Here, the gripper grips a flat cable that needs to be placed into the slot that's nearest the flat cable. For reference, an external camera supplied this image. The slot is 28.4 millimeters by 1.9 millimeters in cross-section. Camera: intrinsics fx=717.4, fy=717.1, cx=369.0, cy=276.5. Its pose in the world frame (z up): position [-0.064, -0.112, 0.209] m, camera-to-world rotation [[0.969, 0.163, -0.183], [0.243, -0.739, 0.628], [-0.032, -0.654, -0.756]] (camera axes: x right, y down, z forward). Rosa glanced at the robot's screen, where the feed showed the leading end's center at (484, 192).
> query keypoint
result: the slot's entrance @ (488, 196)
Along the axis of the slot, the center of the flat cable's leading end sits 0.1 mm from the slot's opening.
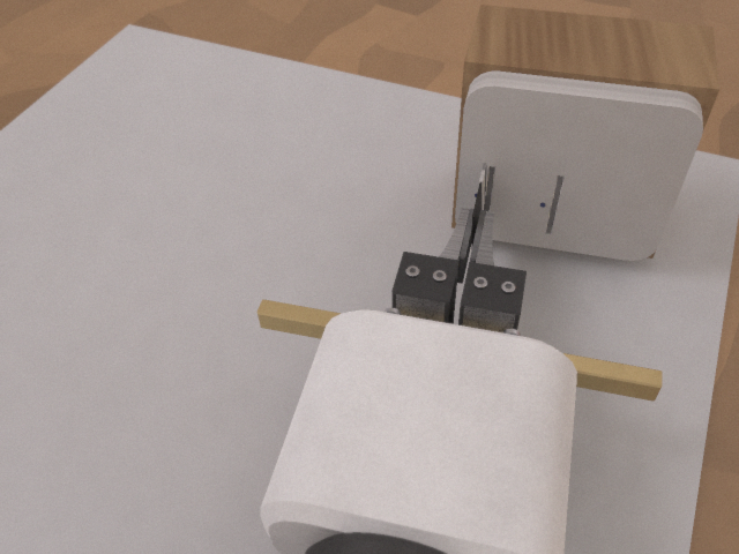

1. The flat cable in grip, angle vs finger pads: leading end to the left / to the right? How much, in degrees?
0.0°

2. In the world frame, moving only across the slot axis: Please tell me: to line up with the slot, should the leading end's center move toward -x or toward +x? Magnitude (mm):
+x, 1.7 mm

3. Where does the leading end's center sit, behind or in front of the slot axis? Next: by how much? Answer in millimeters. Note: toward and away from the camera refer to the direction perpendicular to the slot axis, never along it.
in front, 1.9 mm

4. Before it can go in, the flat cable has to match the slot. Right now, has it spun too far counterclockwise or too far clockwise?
counterclockwise

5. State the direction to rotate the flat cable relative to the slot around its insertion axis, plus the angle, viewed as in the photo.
clockwise, 3.7°

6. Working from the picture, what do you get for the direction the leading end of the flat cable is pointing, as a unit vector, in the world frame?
[0.00, 1.00, 0.00]

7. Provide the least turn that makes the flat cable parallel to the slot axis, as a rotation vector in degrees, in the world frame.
[0, 0, 0]

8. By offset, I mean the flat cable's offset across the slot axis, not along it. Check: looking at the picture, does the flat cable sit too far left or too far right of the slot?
Too far left

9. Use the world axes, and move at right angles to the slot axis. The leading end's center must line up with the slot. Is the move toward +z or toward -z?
-z

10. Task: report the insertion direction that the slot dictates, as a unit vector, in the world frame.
[0.00, 1.00, 0.00]

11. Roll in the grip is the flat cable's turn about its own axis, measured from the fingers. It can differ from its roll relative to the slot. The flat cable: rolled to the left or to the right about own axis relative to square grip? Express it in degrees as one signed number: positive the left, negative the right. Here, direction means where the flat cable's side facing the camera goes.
3.7
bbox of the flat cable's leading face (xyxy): [481, 162, 486, 219]
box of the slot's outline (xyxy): [482, 166, 494, 224]
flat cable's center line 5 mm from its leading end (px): (482, 201)
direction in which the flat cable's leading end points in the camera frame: [0.24, -0.74, 0.63]
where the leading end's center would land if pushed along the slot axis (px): (484, 192)
